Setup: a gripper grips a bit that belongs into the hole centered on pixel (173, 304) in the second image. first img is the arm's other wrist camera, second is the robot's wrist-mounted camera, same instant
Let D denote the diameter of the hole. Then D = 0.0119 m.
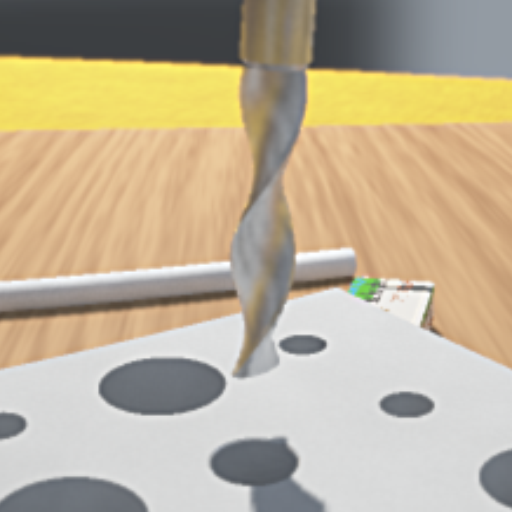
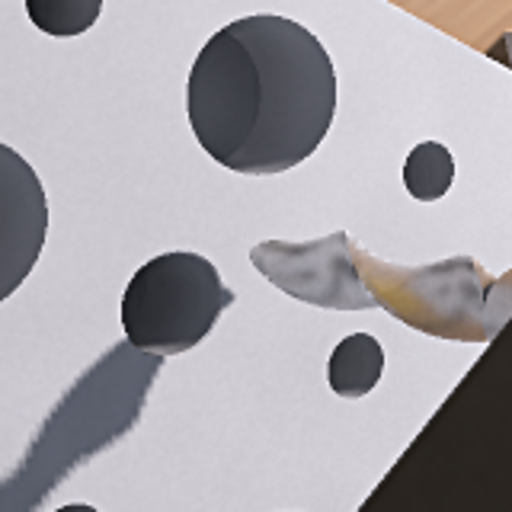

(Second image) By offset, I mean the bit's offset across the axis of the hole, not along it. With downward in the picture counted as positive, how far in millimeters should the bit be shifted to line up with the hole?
+6.9 mm

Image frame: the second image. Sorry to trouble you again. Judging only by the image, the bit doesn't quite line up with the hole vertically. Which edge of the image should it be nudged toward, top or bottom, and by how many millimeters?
Bottom, 6.9 mm

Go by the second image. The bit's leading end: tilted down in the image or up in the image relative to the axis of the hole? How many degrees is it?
Up, 4°

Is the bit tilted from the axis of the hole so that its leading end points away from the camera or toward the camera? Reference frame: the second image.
Toward

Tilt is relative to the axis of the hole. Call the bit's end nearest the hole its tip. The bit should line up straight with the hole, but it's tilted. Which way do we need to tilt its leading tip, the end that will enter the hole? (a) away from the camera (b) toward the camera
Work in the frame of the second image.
a

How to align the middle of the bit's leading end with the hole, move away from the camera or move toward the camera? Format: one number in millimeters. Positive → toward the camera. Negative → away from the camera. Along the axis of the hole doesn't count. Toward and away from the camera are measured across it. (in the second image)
7.2

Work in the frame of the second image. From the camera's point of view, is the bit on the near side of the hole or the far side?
The far side.
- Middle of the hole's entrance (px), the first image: (254, 460)
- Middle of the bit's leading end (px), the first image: (255, 367)
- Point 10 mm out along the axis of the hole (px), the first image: (252, 395)
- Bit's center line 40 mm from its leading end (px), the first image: (273, 83)
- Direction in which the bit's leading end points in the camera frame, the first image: [-0.07, 0.98, 0.19]
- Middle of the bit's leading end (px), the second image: (282, 256)
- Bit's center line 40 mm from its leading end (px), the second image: (499, 305)
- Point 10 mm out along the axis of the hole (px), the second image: (215, 310)
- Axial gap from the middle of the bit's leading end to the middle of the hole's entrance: 9.2 mm
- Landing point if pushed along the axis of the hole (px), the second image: (243, 252)
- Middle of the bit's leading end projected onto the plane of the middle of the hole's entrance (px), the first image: (257, 424)
